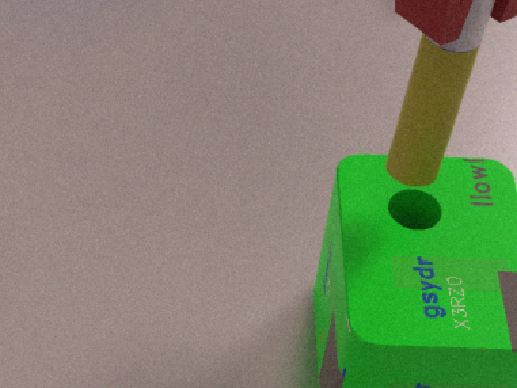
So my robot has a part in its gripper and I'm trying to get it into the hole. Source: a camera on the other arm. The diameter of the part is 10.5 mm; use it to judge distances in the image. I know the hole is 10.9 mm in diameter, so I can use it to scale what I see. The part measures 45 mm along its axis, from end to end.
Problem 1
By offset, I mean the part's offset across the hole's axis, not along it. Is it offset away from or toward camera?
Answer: Away
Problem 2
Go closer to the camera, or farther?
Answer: Closer.
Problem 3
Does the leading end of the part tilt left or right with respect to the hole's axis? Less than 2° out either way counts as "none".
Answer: none
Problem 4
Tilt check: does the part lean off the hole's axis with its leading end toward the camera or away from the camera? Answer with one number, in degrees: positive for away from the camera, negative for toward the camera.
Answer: -7
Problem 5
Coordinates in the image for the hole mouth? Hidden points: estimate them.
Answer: x=414, y=209
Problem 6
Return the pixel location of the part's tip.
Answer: x=411, y=170
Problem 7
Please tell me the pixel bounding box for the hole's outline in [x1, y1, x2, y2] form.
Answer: [388, 189, 441, 230]
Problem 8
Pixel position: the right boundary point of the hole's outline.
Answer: x=441, y=216
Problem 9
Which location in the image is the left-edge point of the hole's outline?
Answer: x=388, y=202
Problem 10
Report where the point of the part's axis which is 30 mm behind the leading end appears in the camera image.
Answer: x=448, y=46
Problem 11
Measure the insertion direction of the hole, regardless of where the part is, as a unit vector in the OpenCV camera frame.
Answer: [-0.03, 0.63, 0.77]
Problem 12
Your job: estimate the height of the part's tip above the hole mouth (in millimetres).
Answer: 8.4 mm
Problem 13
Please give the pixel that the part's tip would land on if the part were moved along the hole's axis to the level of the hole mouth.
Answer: x=403, y=197
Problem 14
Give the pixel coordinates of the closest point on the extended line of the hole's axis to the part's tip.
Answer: x=422, y=181
